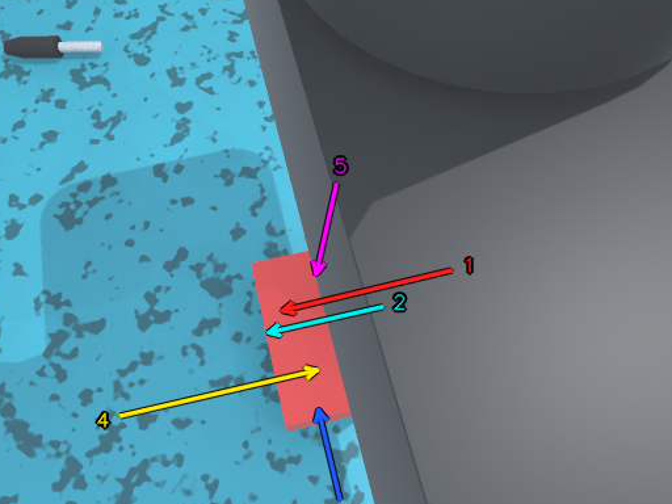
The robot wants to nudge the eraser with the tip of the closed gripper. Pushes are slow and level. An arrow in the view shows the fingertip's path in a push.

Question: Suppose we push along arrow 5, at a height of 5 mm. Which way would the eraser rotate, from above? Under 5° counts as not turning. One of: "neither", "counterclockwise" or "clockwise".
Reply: neither
